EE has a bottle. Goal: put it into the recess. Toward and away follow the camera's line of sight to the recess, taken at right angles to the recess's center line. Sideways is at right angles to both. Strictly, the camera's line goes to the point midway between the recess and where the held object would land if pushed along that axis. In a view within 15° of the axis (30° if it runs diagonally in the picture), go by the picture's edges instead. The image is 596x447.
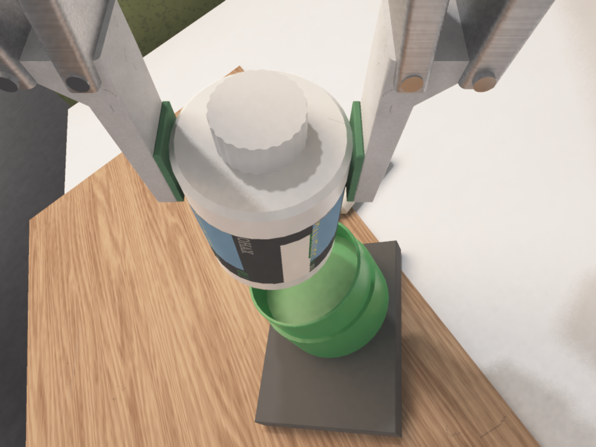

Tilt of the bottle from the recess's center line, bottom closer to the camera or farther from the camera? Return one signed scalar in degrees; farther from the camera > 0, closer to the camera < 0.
22
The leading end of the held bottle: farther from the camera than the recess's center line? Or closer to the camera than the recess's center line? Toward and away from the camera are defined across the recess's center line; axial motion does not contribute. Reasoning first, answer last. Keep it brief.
Bottom at x=273, y=231, recess at x=301, y=267
Gap along the axis ≈ 31.3 mm
Pushed straight in, it lands at x=301, y=262
Its miss has a component of 3.8 px farther from the camera
Scale that way ≈ 1.63 px/mm
Offset = 3.8 / 1.63 = 2.3 mm
Final answer: farther
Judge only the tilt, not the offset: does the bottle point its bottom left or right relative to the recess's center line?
left
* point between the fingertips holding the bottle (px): x=266, y=176
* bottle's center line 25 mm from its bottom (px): x=269, y=205
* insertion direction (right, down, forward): [0.41, 0.51, 0.75]
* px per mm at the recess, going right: 2.0
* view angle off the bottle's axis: 24°
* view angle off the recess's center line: 36°
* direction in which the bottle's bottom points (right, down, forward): [0.00, 0.42, 0.91]
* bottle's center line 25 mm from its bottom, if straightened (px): x=244, y=199
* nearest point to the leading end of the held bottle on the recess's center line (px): x=272, y=236
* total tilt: 26°
